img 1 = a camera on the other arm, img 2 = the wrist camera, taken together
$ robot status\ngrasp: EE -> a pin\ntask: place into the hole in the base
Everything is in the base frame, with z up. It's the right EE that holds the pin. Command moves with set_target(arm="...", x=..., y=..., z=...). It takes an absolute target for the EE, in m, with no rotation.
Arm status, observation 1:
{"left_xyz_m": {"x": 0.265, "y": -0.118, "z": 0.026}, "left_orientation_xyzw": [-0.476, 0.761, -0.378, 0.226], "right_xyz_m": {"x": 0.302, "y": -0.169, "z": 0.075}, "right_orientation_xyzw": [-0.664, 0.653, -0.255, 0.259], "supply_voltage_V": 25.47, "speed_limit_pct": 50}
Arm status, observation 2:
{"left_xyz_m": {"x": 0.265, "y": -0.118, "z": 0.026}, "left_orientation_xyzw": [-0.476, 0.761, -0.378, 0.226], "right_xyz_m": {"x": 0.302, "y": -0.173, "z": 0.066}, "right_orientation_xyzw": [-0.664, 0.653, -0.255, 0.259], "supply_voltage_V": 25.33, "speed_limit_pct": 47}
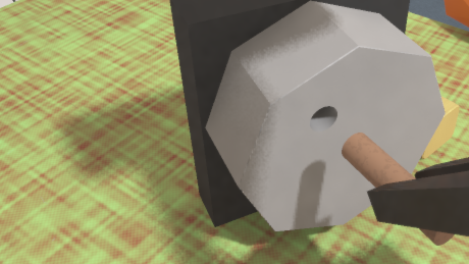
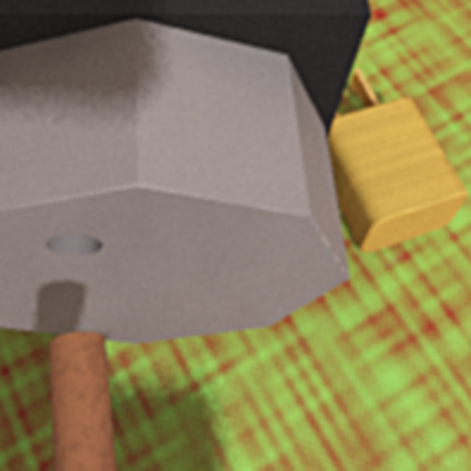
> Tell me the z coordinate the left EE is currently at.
0.026 m

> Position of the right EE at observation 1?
{"x": 0.302, "y": -0.169, "z": 0.075}
